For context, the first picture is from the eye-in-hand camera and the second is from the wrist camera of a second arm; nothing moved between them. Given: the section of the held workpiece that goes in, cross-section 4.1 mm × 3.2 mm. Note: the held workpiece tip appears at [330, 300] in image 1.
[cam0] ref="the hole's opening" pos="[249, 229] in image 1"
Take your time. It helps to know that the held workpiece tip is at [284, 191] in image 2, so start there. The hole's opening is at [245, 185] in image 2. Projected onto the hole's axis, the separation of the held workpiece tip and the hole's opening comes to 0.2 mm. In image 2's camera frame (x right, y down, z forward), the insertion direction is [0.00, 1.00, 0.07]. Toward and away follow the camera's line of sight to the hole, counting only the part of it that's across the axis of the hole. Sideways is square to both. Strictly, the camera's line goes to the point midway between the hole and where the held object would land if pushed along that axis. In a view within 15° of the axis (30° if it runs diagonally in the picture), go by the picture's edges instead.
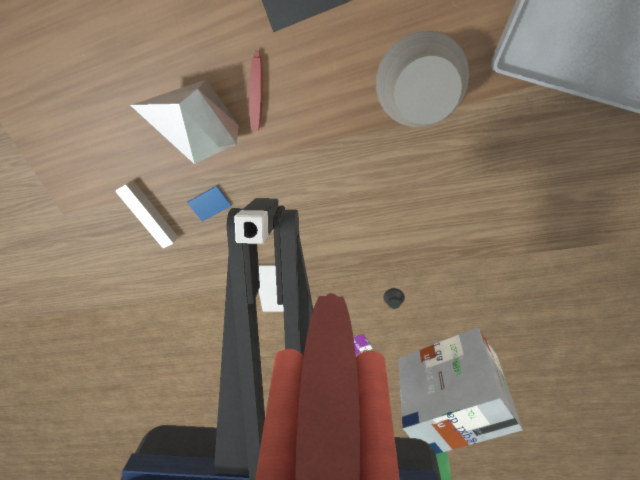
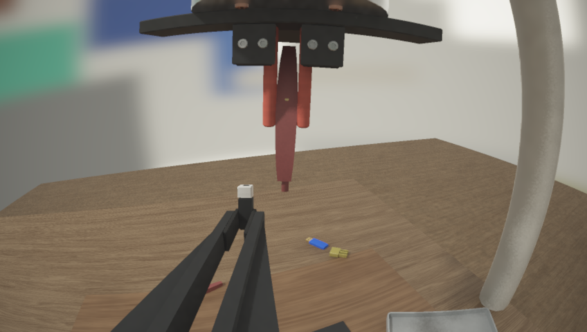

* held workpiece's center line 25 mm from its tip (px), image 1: [329, 352]
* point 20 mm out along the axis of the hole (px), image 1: [225, 255]
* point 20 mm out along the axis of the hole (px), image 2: [245, 147]
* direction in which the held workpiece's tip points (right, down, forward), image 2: [-0.03, 1.00, 0.06]
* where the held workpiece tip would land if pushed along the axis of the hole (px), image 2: [284, 191]
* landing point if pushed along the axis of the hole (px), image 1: [330, 299]
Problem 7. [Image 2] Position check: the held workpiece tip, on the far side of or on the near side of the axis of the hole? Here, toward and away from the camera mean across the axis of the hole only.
near side
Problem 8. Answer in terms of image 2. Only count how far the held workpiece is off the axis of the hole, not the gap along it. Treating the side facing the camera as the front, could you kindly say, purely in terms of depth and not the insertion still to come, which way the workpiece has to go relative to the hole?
Toward the back
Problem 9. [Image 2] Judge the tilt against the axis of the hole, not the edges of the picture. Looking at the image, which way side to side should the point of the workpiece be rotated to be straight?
Right
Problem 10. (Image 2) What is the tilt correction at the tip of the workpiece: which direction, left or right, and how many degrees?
Right, 2°
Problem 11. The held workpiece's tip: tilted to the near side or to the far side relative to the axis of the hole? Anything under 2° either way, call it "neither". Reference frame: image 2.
neither
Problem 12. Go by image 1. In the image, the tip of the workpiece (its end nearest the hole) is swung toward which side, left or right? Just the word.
left
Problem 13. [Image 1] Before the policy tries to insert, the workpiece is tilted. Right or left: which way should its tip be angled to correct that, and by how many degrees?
Right, 2 degrees
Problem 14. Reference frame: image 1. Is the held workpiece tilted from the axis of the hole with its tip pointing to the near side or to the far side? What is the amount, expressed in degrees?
1° to the far side
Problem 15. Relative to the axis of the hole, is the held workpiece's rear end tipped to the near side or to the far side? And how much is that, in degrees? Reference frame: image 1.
1° to the near side
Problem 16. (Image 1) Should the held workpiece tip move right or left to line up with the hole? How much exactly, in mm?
26 mm left
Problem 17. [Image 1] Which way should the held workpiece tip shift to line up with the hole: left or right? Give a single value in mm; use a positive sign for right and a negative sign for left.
-26
